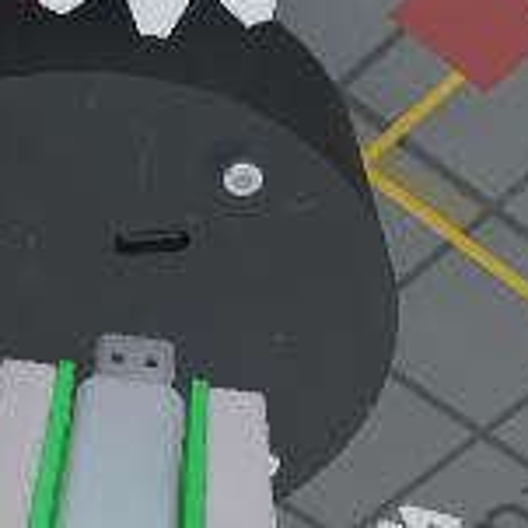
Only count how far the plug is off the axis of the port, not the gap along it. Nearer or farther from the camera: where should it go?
nearer
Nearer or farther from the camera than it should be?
farther
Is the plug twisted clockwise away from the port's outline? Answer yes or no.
Yes
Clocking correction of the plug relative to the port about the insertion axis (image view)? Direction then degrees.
CCW 10 deg
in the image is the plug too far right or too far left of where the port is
too far left
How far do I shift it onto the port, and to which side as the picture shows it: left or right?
1.8 mm to the right
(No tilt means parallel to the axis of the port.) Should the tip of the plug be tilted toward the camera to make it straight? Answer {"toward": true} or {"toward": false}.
{"toward": true}
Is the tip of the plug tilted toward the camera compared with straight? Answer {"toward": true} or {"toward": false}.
{"toward": false}
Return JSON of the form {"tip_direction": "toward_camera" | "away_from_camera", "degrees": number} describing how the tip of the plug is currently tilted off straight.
{"tip_direction": "away_from_camera", "degrees": 3}
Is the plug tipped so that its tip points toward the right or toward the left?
Its tip points toward the right.
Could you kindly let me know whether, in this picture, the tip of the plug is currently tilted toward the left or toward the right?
The tip is tilted toward the right.
